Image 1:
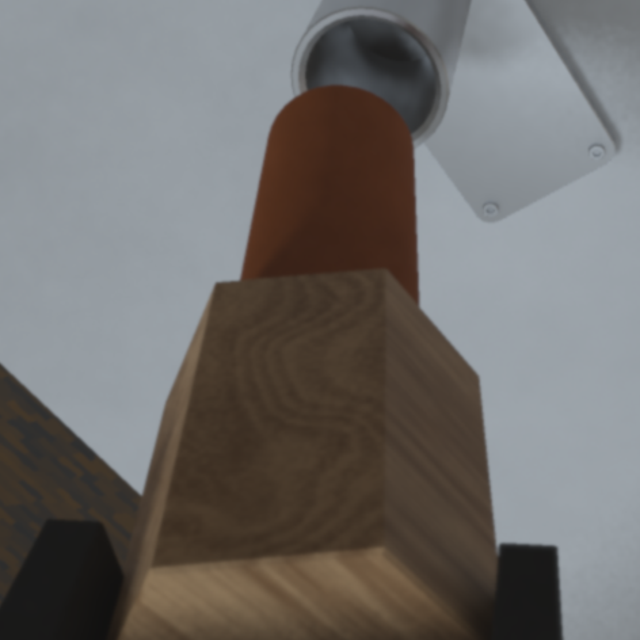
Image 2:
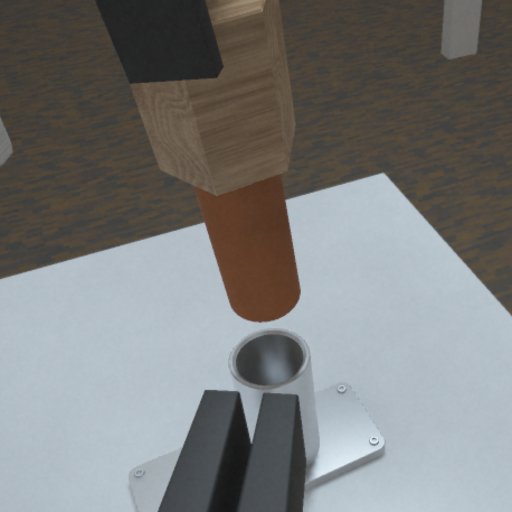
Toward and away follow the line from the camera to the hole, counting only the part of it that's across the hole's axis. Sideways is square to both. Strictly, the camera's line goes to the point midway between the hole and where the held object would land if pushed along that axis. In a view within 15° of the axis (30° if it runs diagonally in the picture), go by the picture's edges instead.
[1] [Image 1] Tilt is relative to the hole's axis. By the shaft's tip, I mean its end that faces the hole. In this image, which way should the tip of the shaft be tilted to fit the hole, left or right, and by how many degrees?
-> Right, 7 degrees
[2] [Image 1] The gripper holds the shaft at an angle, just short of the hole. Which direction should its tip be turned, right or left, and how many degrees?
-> Right, 7 degrees
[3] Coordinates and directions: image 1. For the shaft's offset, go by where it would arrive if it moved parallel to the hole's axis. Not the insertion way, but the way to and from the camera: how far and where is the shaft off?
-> 2.7 mm too close to the camera
